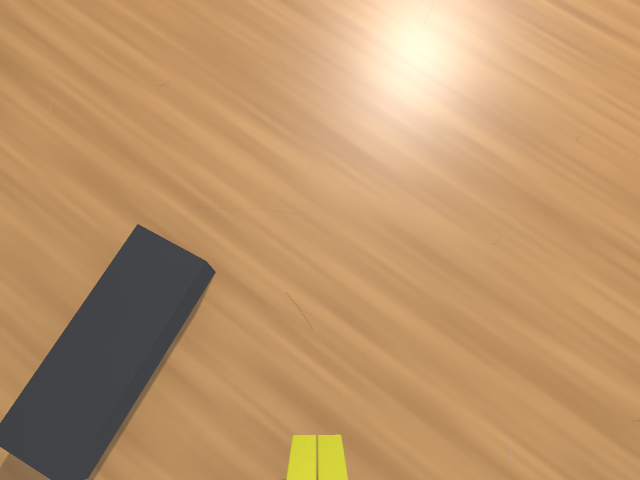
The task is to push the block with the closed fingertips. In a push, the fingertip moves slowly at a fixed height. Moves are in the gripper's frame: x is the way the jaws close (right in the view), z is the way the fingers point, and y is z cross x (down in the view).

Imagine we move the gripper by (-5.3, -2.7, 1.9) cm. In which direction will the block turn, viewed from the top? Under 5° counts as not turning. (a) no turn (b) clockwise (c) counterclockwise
c
